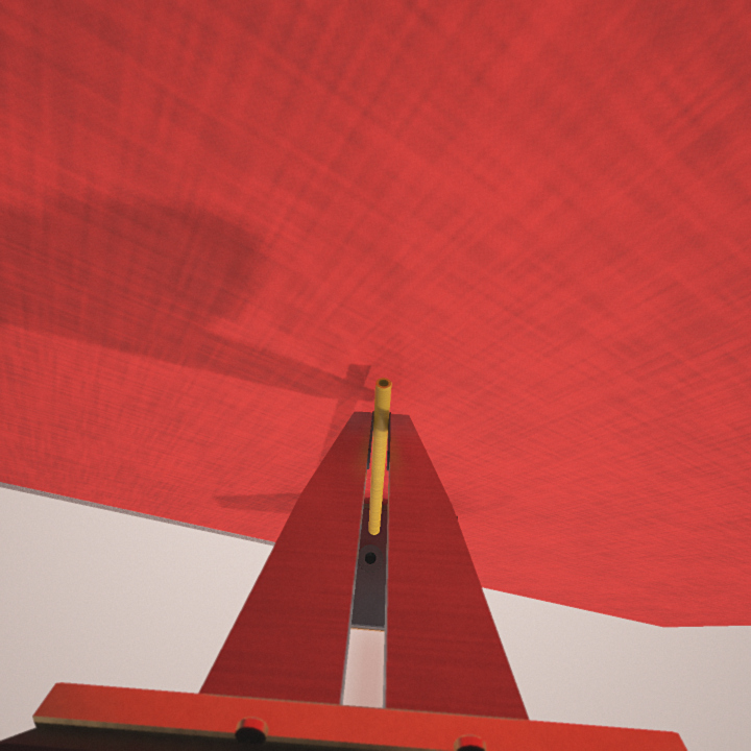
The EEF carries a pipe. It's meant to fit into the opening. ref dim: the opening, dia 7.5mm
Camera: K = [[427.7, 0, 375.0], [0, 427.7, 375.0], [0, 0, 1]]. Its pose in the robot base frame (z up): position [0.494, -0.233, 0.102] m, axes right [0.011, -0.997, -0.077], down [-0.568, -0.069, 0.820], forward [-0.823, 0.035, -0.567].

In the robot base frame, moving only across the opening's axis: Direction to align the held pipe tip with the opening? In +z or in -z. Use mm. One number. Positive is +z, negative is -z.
6.4
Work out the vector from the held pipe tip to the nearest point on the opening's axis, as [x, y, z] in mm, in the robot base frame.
[0.0, 1.3, 6.4]
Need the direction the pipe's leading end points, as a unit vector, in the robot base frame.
[-0.98, 0.01, 0.22]
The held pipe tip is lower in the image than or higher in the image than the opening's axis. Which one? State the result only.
higher
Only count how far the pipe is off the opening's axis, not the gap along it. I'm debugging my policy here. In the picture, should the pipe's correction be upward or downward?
Downward
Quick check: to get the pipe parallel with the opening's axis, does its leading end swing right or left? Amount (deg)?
1 degree right
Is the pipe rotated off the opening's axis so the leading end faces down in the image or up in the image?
down
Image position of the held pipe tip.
(374, 529)
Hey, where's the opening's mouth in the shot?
(370, 558)
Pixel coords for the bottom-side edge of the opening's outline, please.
(370, 564)
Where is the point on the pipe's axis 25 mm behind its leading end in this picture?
(375, 506)
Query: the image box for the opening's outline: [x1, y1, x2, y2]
[364, 551, 376, 564]
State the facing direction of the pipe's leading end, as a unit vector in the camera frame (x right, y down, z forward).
[-0.03, 0.73, 0.68]
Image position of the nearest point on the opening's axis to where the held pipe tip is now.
(370, 540)
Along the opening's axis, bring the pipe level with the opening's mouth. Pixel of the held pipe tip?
(373, 548)
